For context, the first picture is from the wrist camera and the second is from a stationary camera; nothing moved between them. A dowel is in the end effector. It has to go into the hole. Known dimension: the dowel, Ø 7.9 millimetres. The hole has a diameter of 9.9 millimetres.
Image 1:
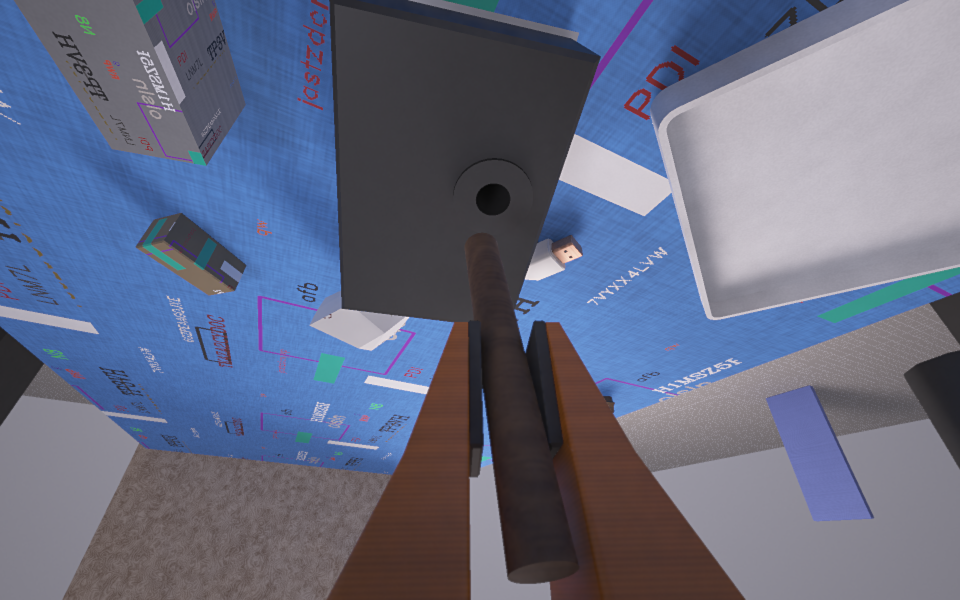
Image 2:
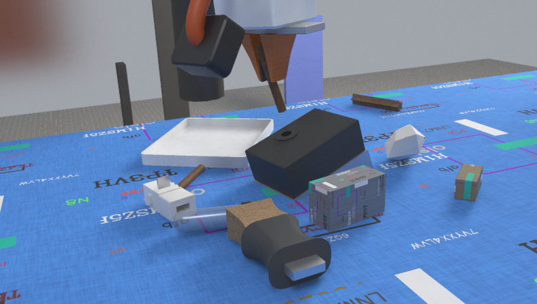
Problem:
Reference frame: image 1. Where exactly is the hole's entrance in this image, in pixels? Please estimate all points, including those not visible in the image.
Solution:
[493, 199]

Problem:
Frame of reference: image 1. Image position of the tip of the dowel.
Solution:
[481, 247]

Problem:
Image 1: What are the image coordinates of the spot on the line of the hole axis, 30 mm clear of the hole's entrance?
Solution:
[500, 259]

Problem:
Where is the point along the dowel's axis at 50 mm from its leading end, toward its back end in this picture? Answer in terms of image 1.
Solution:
[519, 446]

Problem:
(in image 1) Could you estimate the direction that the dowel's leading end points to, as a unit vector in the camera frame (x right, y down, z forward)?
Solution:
[-0.09, -0.65, 0.76]

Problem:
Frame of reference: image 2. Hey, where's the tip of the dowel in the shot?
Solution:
[282, 110]

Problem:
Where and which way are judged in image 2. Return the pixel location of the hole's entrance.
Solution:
[286, 133]

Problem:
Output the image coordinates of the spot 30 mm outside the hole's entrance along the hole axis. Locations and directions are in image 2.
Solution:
[277, 105]

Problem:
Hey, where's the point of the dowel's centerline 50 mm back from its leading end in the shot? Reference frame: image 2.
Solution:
[264, 59]

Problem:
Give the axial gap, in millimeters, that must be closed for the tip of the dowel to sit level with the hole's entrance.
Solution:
25.1 mm

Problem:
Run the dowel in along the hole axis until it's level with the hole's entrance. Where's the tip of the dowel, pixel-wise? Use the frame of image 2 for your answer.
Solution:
[289, 134]

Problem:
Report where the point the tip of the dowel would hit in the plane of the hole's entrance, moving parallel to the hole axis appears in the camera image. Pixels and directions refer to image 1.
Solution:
[478, 199]

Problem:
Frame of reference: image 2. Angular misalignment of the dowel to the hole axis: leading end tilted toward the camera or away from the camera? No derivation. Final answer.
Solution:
Toward

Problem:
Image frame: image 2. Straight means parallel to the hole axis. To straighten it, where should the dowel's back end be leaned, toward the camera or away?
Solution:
It should be leaned toward the camera.

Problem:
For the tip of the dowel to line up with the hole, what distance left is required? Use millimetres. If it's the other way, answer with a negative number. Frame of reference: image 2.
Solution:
+2.7

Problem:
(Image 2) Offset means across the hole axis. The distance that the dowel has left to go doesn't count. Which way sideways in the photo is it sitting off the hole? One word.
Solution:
right

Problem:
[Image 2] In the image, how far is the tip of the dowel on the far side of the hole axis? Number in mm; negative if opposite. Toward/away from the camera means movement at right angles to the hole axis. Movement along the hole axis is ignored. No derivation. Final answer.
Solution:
-3.3

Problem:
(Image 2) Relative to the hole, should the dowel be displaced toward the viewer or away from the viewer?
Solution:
Away from the viewer

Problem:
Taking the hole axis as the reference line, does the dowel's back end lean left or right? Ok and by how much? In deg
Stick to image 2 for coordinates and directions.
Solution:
Left, 2°

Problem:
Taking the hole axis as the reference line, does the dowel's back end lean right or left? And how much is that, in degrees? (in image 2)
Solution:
Left, 2°
